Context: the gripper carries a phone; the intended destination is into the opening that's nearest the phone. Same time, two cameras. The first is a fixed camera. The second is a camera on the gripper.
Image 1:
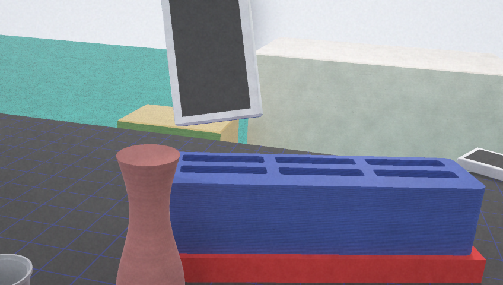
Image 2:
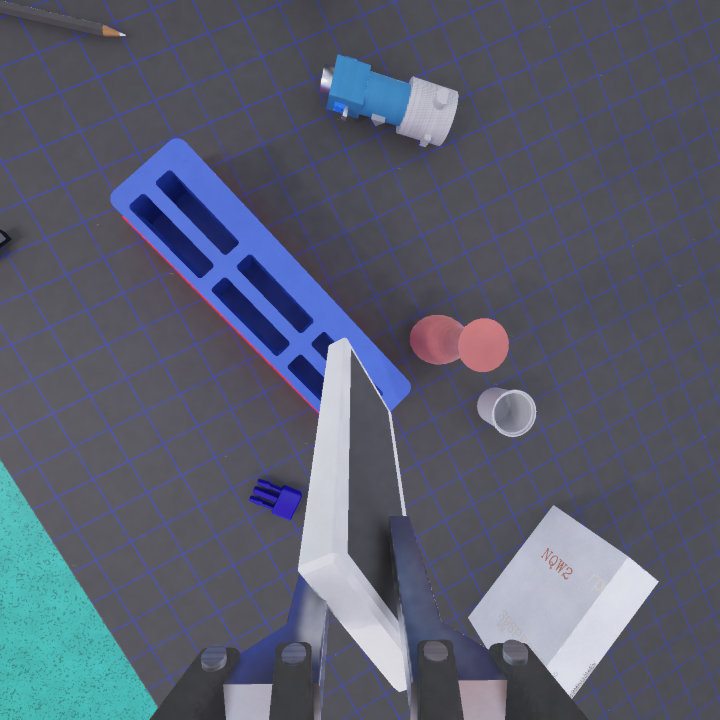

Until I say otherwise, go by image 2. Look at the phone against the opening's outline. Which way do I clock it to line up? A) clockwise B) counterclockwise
B
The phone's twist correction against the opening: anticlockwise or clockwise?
The twist correction is anticlockwise.
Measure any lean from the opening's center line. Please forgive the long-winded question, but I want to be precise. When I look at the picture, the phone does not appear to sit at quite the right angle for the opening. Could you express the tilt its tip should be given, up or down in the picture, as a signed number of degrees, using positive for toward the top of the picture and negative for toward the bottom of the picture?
-19°
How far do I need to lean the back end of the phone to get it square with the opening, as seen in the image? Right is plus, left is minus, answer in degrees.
8°
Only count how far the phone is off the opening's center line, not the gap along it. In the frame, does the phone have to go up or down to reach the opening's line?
It has to go up in the frame.
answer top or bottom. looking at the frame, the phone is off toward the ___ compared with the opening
bottom
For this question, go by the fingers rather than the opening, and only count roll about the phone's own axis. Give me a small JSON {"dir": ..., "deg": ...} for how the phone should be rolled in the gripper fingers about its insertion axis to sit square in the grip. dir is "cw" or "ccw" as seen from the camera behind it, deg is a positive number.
{"dir": "cw", "deg": 28}
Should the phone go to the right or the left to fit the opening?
It should go to the left.
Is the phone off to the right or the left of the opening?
It's off to the right.
